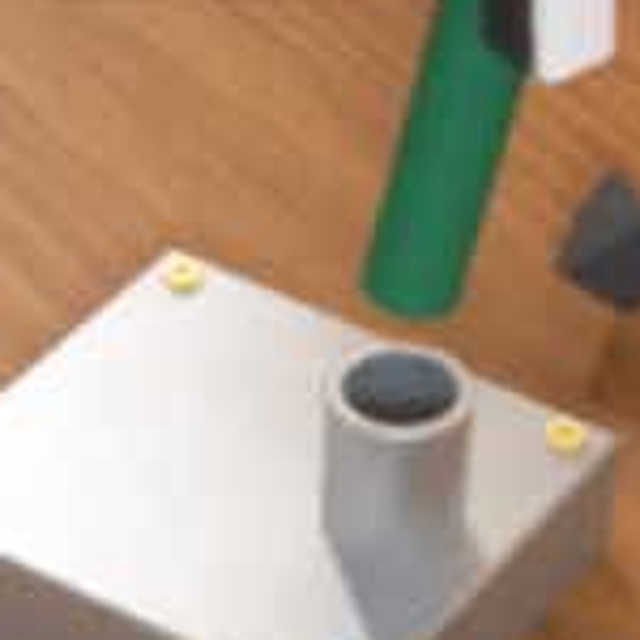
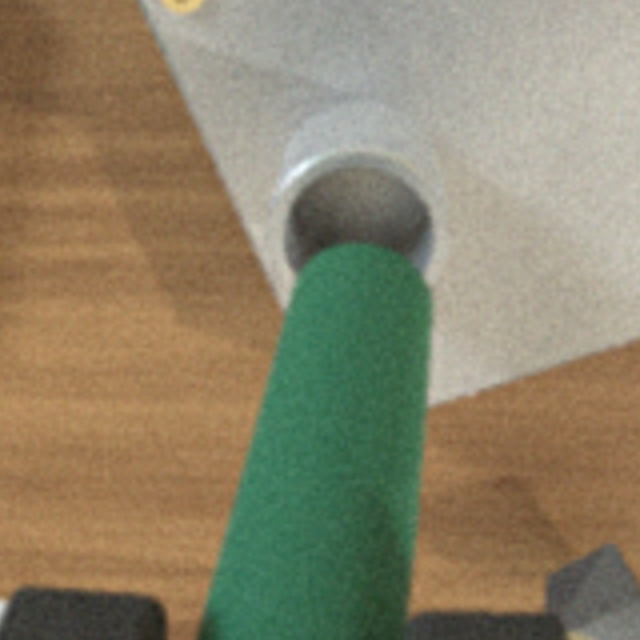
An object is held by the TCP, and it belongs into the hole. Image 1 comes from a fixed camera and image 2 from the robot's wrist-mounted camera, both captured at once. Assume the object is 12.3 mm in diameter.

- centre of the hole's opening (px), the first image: (400, 388)
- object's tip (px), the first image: (408, 294)
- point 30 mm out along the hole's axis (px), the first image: (413, 186)
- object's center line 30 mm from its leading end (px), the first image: (469, 81)
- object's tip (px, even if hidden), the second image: (362, 301)
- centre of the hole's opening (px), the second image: (358, 239)
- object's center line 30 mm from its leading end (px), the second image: (318, 554)
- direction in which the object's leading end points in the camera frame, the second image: [0.21, -0.61, 0.76]
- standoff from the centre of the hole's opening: 14 mm
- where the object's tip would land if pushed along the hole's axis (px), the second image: (364, 246)
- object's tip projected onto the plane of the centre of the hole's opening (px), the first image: (402, 384)
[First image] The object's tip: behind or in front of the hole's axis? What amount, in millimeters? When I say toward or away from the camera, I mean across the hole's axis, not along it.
behind, 1 mm
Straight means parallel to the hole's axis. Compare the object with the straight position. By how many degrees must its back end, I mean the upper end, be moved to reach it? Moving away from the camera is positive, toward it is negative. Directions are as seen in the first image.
-3°
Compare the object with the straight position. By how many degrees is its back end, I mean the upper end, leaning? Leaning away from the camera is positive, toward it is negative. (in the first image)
+3°
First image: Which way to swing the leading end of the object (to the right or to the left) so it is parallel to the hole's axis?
right
